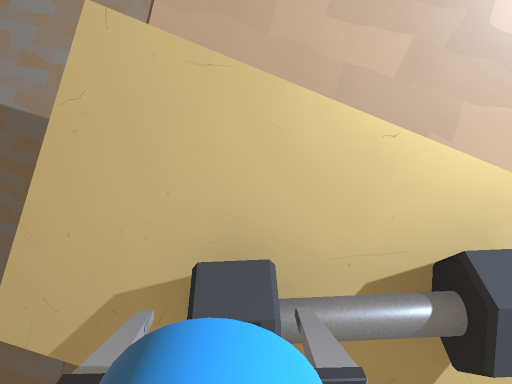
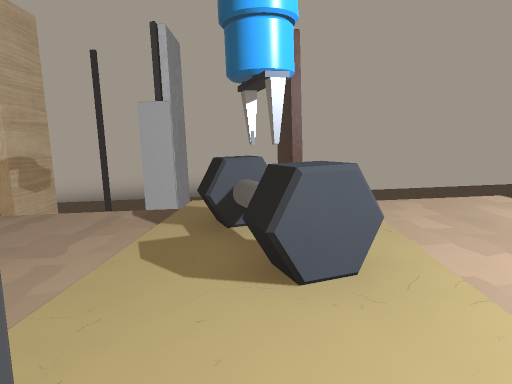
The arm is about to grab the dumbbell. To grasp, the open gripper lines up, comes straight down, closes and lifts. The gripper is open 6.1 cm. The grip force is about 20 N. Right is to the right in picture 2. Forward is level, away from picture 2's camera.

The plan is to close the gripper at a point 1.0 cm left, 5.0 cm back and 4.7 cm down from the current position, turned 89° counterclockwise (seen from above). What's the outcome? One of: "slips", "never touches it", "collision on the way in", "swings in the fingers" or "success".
swings in the fingers
